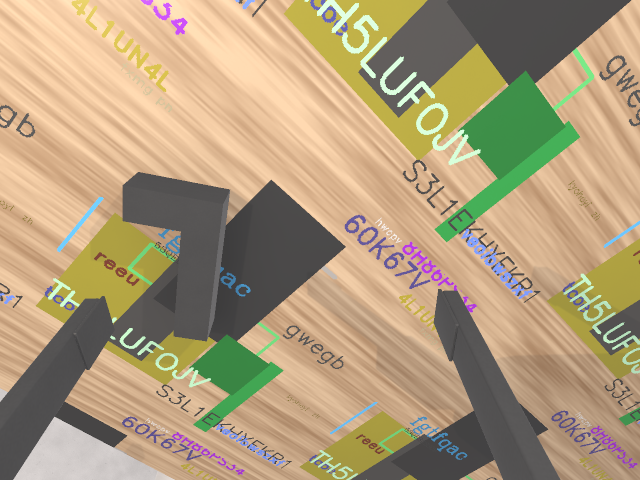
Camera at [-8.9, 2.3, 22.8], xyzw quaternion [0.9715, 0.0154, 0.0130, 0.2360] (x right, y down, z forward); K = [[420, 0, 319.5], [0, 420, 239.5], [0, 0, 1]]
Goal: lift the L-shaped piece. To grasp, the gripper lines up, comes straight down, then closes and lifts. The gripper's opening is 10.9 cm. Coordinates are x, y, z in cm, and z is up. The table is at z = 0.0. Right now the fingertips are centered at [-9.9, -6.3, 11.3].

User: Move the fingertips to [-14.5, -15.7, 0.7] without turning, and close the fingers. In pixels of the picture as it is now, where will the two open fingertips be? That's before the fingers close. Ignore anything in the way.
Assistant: [136, 329] and [301, 325]

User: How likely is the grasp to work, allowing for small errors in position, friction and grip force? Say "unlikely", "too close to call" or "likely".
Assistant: too close to call

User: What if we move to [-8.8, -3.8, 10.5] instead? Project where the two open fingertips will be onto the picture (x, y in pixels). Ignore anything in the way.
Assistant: [140, 237] and [475, 230]

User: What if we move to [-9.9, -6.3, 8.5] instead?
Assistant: [140, 269] and [417, 263]

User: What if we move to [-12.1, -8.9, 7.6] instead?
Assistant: [106, 308] and [355, 303]
